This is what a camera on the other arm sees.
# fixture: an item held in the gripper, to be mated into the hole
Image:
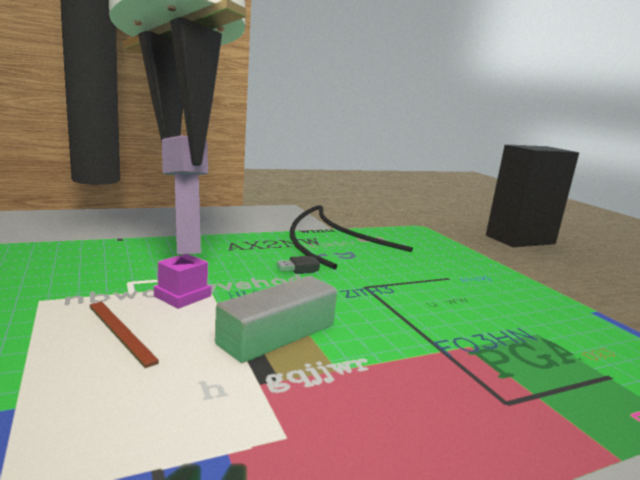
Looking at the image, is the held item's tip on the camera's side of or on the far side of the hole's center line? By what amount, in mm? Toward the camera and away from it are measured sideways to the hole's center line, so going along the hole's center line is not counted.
Camera's side, 2.8 mm
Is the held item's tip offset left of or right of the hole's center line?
Right
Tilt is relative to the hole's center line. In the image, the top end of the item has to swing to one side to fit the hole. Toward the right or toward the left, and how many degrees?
Toward the right, 2°
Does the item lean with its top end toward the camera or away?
away
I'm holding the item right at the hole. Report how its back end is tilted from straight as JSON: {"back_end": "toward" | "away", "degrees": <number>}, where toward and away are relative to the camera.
{"back_end": "away", "degrees": 17}
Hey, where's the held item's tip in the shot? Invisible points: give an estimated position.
[188, 253]
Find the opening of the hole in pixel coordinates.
[183, 261]
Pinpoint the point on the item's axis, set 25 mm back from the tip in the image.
[186, 215]
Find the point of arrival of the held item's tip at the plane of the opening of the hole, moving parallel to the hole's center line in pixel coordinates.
[187, 263]
